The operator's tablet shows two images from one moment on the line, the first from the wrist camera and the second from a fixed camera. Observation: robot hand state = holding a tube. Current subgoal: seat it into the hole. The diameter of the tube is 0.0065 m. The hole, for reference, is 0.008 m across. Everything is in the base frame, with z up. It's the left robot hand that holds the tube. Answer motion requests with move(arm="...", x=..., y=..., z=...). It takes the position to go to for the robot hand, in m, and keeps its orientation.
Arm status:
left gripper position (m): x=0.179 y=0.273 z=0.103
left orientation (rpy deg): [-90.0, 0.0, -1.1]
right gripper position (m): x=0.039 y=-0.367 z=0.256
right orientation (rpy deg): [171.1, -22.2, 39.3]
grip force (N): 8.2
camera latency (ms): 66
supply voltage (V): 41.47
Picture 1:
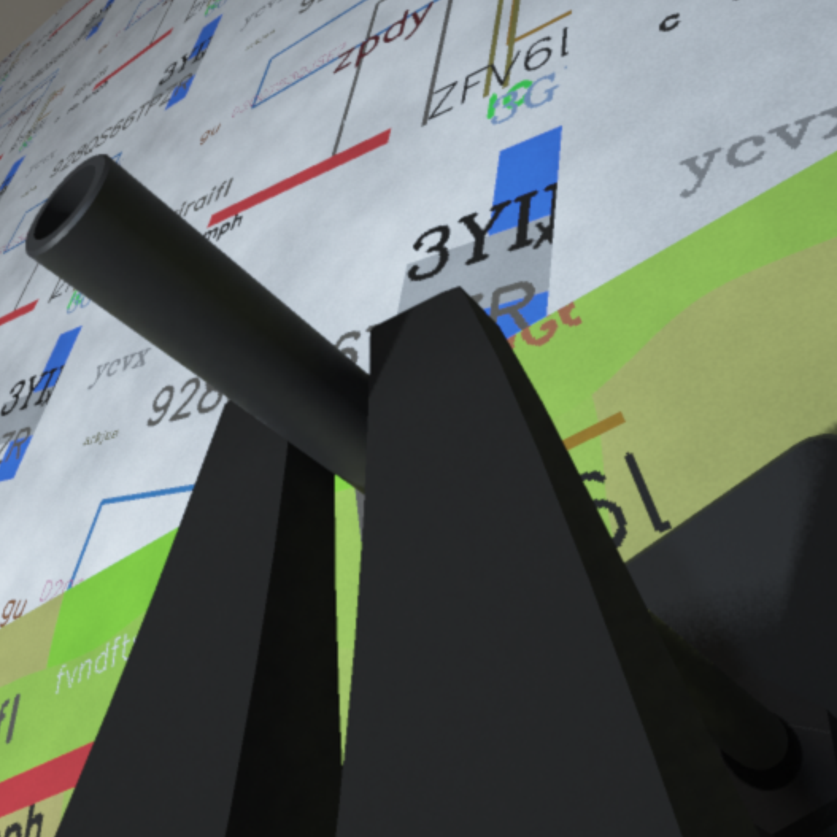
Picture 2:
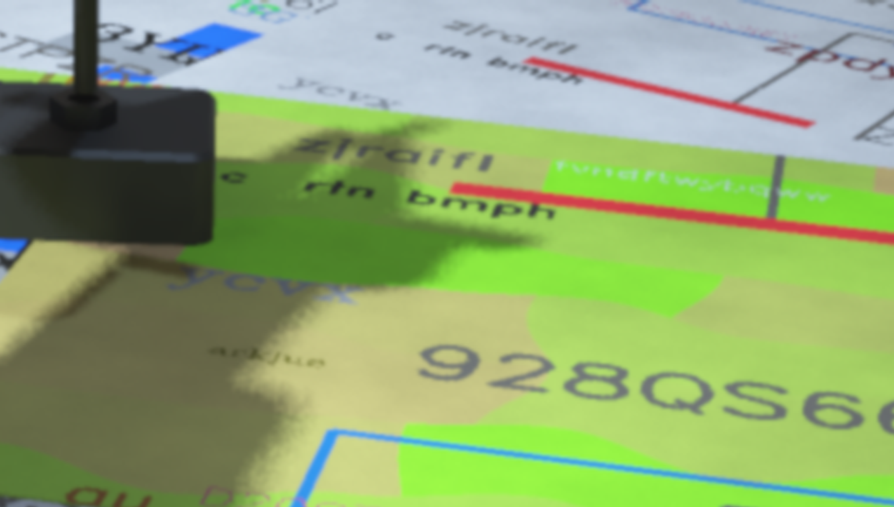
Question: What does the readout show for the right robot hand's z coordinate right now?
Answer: 0.256
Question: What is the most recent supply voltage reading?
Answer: 41.47 V
